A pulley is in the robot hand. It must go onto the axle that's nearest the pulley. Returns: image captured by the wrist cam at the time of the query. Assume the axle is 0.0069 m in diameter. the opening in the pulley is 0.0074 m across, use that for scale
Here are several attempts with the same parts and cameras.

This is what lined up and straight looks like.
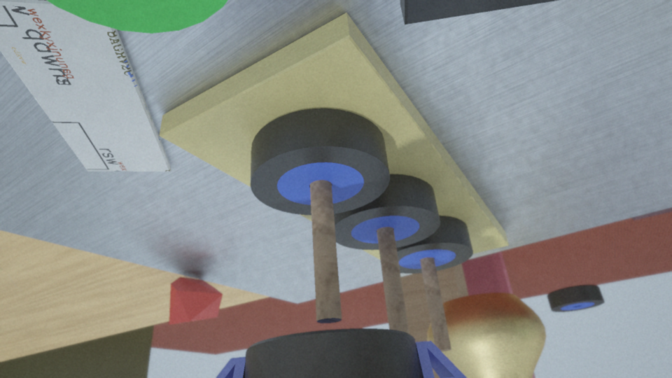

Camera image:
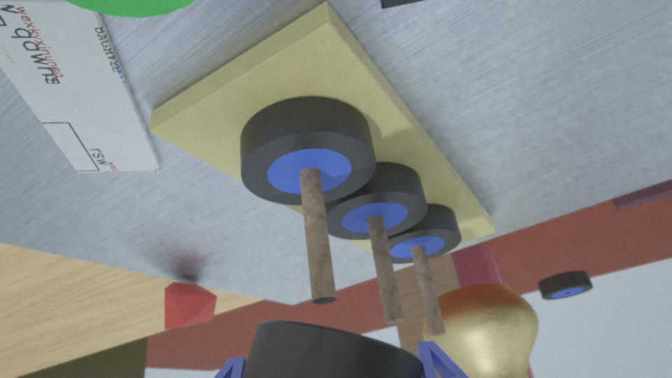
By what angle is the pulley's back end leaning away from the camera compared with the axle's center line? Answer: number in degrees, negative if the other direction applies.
1
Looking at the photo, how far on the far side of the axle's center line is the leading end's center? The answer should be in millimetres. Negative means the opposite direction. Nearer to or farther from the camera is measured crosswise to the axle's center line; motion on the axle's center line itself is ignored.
-0.3
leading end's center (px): (338, 344)
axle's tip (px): (324, 300)
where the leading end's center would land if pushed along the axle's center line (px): (332, 299)
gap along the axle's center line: 12.2 mm

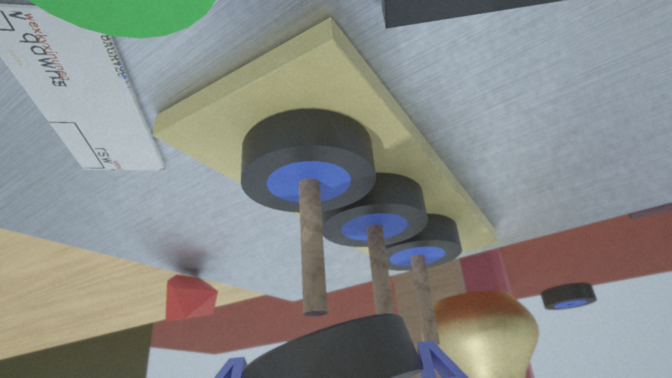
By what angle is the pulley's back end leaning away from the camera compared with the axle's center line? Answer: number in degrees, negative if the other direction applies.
-1
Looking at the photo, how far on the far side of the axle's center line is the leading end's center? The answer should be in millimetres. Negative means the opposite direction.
-3.5
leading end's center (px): (324, 345)
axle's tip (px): (315, 313)
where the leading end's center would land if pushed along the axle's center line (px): (322, 310)
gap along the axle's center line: 9.3 mm

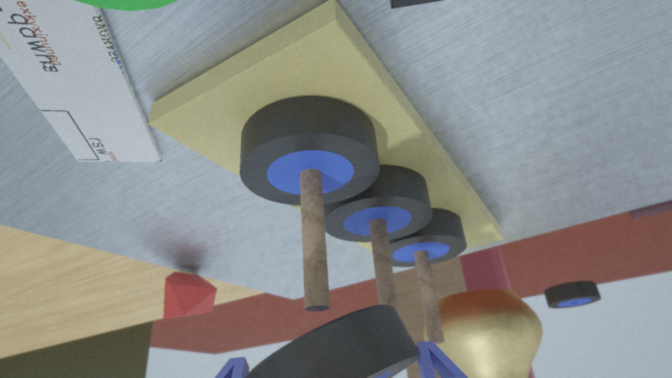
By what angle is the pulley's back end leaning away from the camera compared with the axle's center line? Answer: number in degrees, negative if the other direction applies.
-3
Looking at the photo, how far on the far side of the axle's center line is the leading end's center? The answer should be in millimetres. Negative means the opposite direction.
2.4
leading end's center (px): (320, 346)
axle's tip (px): (317, 308)
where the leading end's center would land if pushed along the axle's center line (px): (319, 310)
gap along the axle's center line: 9.4 mm

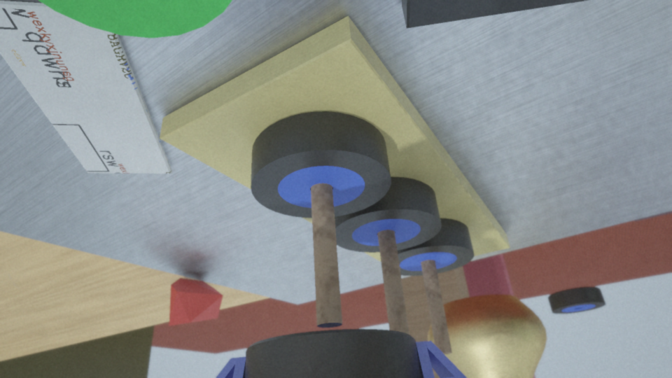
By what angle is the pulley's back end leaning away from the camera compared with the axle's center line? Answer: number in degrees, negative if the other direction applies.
0
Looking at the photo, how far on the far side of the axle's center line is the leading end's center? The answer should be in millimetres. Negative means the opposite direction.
0.0
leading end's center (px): (331, 344)
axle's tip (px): (329, 325)
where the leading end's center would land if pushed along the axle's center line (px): (329, 325)
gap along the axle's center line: 5.0 mm

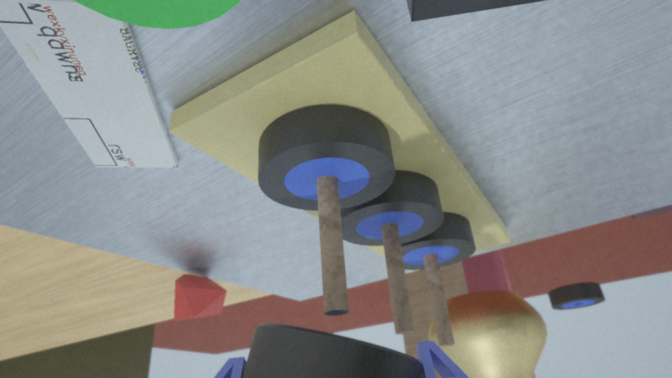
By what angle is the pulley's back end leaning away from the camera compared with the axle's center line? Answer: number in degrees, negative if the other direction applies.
3
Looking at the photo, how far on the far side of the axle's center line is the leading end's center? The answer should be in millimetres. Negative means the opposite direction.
-1.4
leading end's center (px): (338, 344)
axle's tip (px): (336, 312)
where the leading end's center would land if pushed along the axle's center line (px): (336, 311)
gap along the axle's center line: 8.6 mm

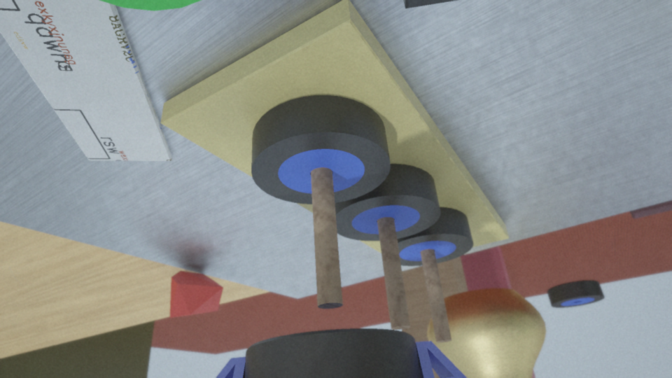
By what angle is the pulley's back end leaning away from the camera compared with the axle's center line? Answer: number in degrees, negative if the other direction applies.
0
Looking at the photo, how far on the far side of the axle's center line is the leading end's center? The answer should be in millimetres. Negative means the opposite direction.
1.5
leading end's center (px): (330, 344)
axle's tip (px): (330, 305)
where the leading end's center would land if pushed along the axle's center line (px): (328, 307)
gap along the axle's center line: 9.8 mm

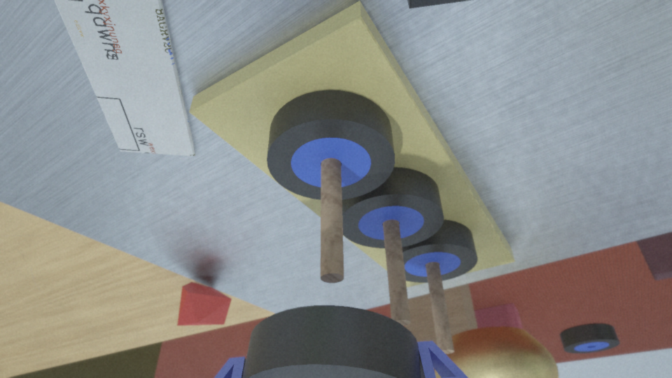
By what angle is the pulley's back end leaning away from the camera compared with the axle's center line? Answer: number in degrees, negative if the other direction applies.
-8
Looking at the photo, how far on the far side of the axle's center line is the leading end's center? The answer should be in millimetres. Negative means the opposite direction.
1.2
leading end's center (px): (333, 344)
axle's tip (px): (332, 278)
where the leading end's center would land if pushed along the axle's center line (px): (333, 280)
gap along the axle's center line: 18.4 mm
